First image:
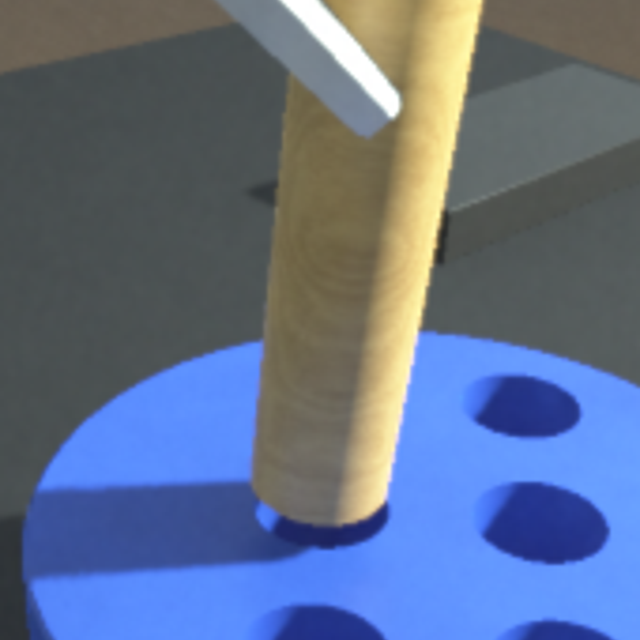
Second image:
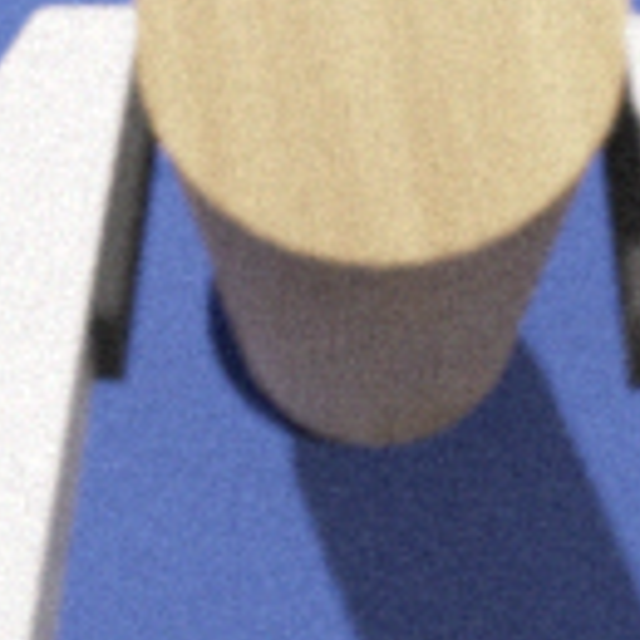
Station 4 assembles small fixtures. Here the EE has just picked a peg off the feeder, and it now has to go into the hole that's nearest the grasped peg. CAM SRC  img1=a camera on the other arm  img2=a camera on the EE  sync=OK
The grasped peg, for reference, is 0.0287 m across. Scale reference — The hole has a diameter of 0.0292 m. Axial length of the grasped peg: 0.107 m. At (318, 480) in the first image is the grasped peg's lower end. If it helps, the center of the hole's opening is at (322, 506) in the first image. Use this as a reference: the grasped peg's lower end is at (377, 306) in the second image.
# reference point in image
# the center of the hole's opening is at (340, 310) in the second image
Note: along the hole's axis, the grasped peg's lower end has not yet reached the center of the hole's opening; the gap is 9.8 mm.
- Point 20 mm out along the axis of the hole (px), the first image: (328, 428)
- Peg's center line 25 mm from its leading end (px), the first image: (332, 379)
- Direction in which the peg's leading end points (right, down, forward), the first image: [-0.08, 0.74, 0.67]
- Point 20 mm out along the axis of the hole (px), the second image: (330, 291)
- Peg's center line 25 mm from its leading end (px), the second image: (378, 264)
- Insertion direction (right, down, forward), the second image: [0.01, 0.33, 0.94]
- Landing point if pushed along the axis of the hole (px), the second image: (380, 315)
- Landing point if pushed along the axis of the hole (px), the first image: (315, 517)
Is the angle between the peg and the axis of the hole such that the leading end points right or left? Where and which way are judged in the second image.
Left
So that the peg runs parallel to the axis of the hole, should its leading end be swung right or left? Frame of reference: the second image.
Right
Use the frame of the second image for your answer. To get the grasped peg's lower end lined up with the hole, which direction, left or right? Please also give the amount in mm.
Left, 4.2 mm
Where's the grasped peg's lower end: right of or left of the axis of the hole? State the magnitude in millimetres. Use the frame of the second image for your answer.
Right, 4.2 mm
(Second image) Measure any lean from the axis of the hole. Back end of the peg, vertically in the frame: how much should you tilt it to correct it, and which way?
3.6°, down
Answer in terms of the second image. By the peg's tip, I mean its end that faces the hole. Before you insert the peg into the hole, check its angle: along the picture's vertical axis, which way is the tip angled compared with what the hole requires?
Down
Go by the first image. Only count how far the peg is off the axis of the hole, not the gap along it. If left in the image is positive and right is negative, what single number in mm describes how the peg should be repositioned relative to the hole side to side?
-1.2 mm
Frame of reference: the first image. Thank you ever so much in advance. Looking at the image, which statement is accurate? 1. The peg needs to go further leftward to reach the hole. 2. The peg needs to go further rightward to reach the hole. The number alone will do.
2
